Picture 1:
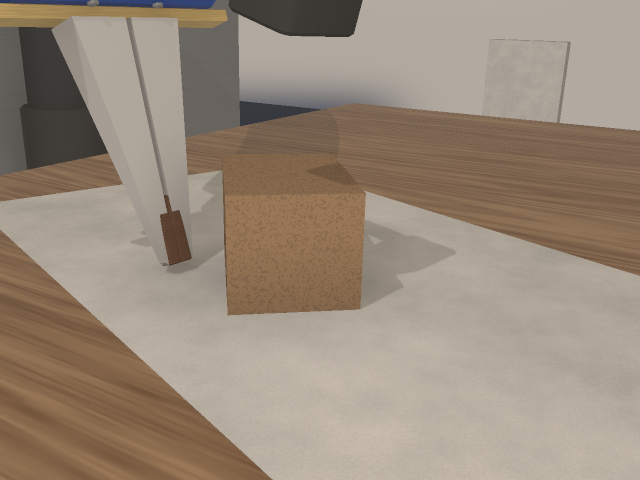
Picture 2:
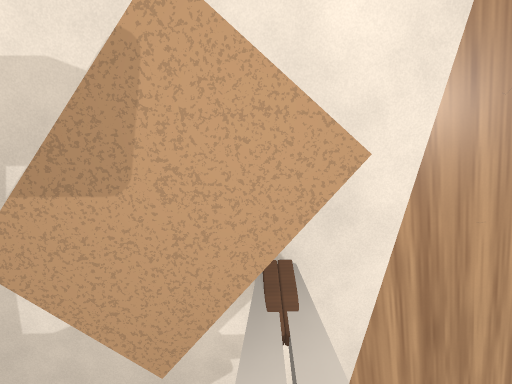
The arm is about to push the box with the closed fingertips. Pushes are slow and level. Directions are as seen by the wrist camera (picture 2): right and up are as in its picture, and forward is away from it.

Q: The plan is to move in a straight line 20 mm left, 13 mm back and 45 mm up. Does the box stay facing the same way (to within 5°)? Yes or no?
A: No
